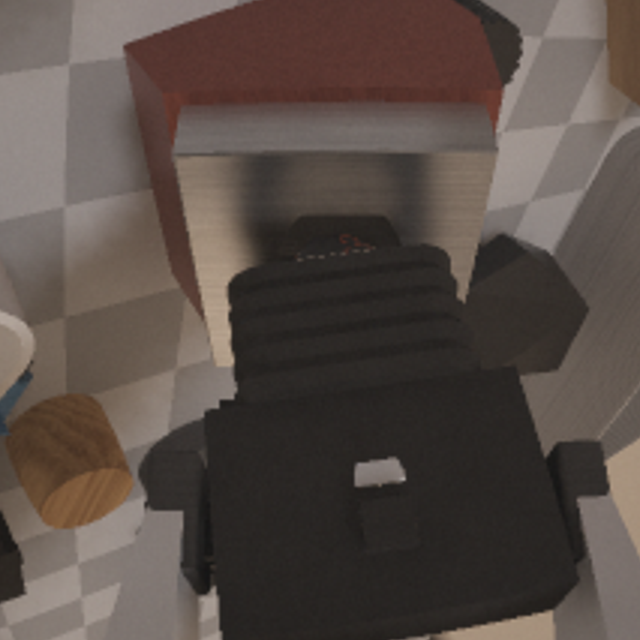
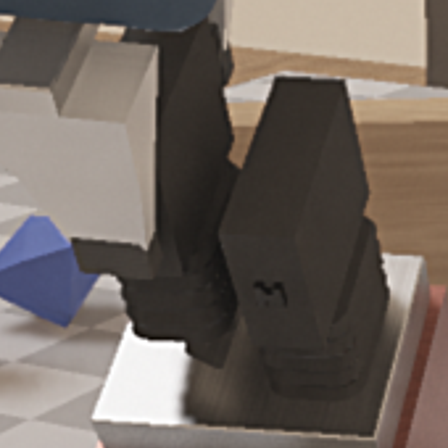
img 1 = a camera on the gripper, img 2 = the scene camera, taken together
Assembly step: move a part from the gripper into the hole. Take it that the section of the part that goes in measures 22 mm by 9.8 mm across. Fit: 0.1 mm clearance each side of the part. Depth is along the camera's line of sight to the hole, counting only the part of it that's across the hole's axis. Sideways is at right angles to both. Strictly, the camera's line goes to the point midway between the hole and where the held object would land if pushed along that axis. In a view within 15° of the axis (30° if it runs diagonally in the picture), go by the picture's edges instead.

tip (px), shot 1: (330, 243)
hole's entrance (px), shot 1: (341, 234)
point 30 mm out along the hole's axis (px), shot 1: (348, 384)
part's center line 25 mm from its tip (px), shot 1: (354, 367)
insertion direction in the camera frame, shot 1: [-0.02, -0.81, 0.59]
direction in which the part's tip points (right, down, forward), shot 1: [-0.14, -0.80, 0.58]
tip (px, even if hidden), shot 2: (205, 326)
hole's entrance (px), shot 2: (213, 327)
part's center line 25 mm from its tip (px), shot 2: (182, 234)
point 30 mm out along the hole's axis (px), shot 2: (181, 229)
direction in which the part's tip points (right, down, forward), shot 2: [0.01, 0.72, 0.69]
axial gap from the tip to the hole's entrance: 2.6 mm
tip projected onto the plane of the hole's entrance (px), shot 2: (208, 334)
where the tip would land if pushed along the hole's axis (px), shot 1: (330, 232)

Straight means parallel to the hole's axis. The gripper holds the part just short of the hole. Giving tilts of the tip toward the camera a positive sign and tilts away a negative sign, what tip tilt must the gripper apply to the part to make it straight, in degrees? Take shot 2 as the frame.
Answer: -5.6°

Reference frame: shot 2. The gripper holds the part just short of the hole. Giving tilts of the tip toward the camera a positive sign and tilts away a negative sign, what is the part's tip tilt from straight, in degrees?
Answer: +5.6°

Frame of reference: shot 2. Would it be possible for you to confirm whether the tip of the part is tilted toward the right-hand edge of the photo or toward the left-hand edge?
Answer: It is tilted toward the left-hand edge.

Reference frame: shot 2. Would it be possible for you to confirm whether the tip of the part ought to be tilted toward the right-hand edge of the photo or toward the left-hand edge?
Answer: It ought to be tilted toward the right-hand edge.

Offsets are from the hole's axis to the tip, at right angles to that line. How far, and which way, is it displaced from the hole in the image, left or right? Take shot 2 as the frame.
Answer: 1.5 mm left

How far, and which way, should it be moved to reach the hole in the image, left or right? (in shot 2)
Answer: 1.5 mm right
